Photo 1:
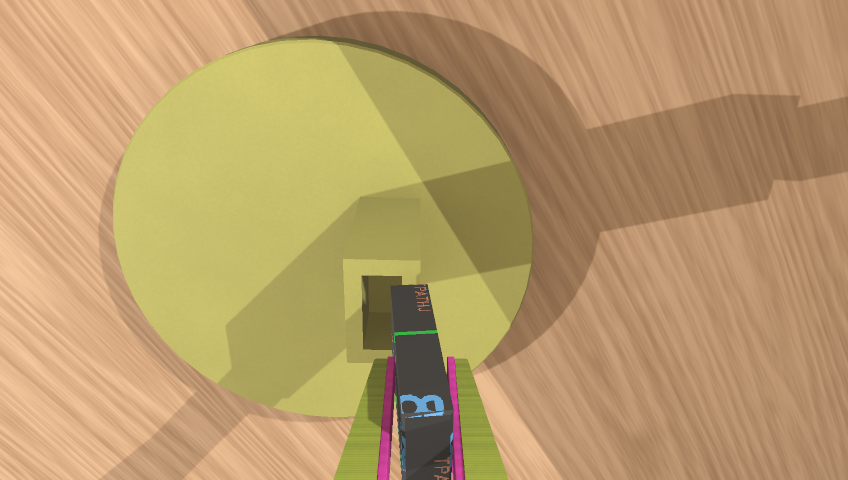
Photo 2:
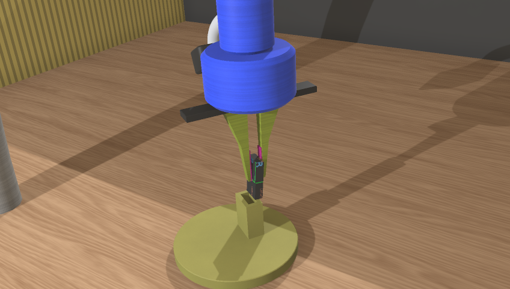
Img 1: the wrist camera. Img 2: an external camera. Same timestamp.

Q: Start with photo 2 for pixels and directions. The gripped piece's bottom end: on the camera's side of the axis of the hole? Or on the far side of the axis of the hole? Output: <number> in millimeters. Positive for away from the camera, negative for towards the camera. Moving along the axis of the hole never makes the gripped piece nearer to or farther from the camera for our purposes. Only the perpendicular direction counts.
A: 2.0
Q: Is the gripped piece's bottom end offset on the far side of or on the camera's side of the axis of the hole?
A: far side
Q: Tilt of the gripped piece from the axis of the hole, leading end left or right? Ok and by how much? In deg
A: left, 5°
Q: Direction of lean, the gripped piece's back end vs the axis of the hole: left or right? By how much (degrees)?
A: right, 5°
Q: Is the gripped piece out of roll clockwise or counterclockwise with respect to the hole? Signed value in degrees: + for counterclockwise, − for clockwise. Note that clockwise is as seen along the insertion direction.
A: 1
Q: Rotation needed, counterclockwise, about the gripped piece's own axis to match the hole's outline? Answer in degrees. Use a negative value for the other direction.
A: -1
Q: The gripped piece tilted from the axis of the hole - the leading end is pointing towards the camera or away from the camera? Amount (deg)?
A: towards, 2°
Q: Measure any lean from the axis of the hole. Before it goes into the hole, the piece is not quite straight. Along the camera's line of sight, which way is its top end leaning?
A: Away from the camera
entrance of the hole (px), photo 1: (382, 314)
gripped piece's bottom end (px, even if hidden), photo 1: (409, 320)
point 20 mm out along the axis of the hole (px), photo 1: (375, 372)
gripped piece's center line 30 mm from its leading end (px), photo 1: (422, 418)
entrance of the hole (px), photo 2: (248, 198)
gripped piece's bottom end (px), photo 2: (254, 194)
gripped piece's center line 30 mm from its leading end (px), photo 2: (255, 166)
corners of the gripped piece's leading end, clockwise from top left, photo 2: (247, 190), (253, 189), (261, 198), (255, 199)
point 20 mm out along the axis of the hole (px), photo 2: (247, 179)
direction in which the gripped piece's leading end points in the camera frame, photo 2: [-0.03, 0.91, 0.42]
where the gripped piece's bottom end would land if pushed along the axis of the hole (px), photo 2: (254, 196)
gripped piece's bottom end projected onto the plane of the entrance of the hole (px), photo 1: (409, 315)
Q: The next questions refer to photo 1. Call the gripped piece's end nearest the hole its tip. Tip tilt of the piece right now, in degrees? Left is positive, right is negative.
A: +5°
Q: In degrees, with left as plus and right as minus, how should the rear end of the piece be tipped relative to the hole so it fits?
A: +5°
